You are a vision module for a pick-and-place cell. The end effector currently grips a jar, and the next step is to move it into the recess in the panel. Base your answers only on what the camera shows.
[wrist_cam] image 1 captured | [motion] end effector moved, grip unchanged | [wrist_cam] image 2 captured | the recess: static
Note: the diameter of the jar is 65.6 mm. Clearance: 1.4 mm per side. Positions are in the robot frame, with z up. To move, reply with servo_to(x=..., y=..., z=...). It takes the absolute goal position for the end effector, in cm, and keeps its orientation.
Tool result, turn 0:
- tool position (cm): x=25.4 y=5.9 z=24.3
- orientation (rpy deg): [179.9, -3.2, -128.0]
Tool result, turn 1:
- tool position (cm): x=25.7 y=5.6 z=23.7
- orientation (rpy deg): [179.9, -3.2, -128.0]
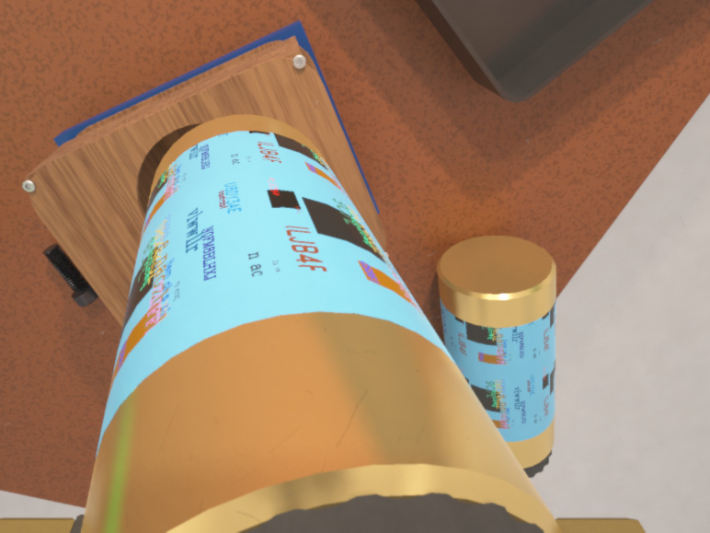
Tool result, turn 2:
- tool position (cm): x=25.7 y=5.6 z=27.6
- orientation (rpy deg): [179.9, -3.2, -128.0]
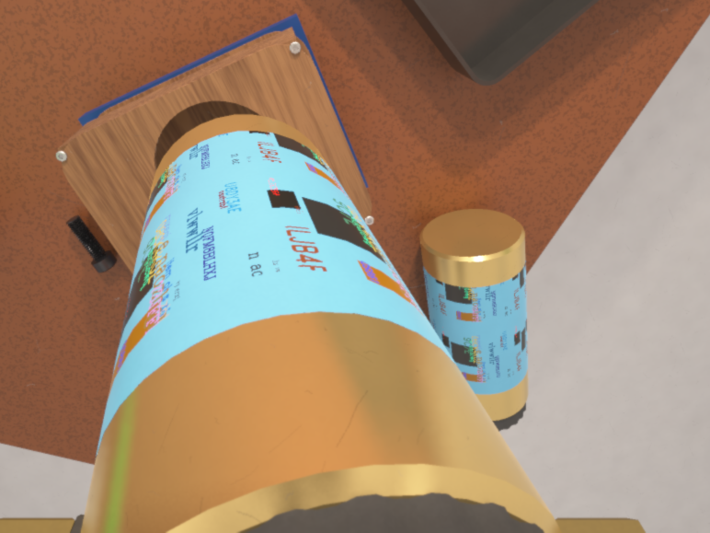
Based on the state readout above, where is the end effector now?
x=25.7 y=5.6 z=27.6
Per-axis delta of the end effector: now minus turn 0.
x=0.3 y=-0.3 z=3.3
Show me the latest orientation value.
[179.9, -3.2, -128.0]
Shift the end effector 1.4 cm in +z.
servo_to(x=25.7, y=5.6, z=29.0)
